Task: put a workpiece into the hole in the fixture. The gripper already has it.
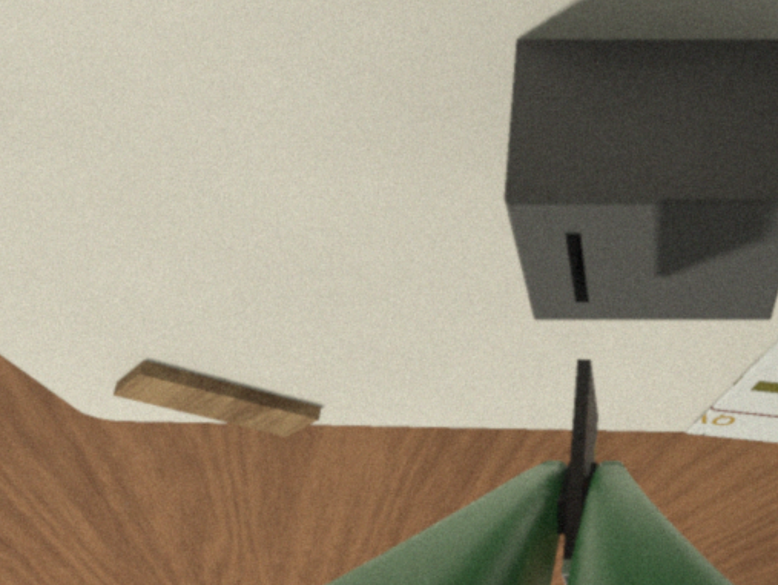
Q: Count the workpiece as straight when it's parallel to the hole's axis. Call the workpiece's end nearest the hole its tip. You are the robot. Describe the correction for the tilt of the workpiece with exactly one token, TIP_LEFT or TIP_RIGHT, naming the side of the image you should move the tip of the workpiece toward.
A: TIP_LEFT
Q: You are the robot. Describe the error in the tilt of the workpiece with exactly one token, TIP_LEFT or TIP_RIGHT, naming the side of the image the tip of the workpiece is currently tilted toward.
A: TIP_RIGHT
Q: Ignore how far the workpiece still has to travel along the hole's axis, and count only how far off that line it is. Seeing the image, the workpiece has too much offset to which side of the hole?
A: The right
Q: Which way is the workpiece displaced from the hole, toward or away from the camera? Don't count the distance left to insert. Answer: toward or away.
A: toward
